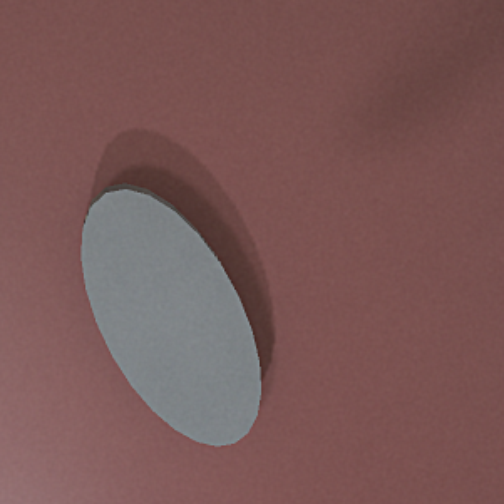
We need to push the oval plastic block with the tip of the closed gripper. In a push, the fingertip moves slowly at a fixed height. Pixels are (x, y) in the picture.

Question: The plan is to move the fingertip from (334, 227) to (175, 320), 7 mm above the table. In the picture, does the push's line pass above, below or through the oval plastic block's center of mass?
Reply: Through it

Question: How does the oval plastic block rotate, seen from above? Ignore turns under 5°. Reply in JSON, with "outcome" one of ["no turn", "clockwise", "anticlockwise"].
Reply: {"outcome": "no turn"}
